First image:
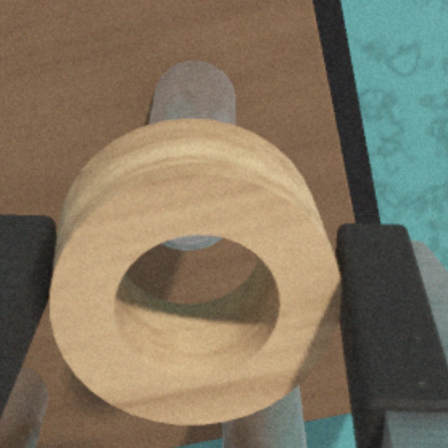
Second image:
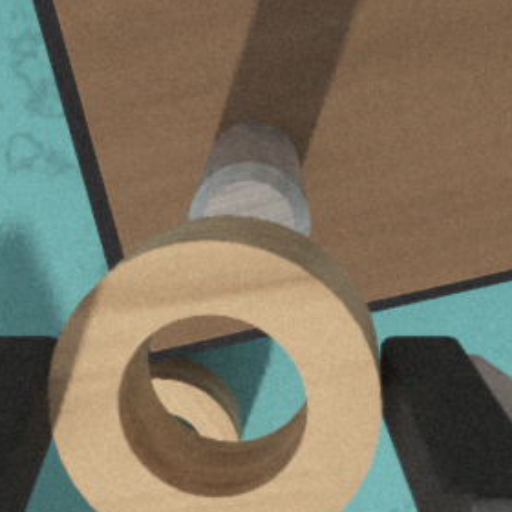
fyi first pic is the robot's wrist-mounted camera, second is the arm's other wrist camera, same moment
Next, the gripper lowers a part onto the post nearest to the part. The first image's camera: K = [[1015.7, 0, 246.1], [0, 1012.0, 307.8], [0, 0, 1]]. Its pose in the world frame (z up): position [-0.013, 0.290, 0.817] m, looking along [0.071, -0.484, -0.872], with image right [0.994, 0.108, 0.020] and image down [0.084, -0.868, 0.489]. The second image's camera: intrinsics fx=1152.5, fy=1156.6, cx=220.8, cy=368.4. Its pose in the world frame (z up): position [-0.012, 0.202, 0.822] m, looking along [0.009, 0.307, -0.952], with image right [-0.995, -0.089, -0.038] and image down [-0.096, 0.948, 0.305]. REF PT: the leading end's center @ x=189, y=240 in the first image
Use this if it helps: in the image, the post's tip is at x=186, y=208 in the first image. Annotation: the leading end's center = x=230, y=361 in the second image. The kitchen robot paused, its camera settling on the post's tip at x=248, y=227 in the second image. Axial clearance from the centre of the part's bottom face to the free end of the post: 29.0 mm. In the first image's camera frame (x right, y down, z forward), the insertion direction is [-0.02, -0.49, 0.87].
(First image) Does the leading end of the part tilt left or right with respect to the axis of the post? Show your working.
Leading end at x=189, y=240
10 mm back along its center line: x=194, y=282
If it were straight, that would be at x=187, y=280
The difference has a component of 7.6 px right
At about 9.15 px/mm, that's 7.6 / 9.15 = 0.8 mm
Its back end leans asin(0.8 / 10) = 5° that way, so its leading end points left
Final answer: Left
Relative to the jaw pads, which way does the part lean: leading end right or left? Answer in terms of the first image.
Left
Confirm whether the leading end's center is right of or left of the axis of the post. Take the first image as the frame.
Right
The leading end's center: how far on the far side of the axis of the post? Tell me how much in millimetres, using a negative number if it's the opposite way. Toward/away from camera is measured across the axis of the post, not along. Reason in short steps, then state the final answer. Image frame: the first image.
Leading end at x=189, y=240, post at x=186, y=208
Gap along the axis ≈ 29.0 mm
Pushed straight on, it lands at x=195, y=153
Its miss has a component of 55.8 px closer to the camera
Scale that way ≈ 6.41 px/mm
Offset = 55.8 / 6.41 = 8.7 mm
Final answer: -8.7
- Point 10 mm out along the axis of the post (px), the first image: x=184, y=237
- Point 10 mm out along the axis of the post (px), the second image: x=247, y=243
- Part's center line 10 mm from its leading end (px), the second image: x=219, y=390
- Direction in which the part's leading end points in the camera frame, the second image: [0.12, -0.27, 0.95]
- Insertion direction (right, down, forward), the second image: [0.04, -0.30, 0.95]
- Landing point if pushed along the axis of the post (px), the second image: x=237, y=293
